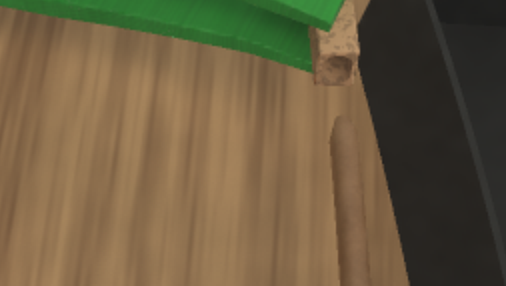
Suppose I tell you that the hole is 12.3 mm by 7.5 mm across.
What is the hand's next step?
It's lined up and straight, so slide it straight in.
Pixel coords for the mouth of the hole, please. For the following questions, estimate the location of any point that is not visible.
(336, 70)
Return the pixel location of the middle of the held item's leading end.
(341, 122)
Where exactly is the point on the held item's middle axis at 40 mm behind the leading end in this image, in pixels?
(354, 279)
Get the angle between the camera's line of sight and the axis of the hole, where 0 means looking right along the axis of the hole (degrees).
55°
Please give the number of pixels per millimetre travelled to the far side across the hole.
2.3
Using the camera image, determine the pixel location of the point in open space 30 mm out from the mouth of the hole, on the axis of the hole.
(346, 176)
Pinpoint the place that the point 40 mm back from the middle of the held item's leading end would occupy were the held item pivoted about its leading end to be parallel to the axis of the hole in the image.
(354, 279)
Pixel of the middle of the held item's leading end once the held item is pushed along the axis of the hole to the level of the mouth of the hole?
(336, 70)
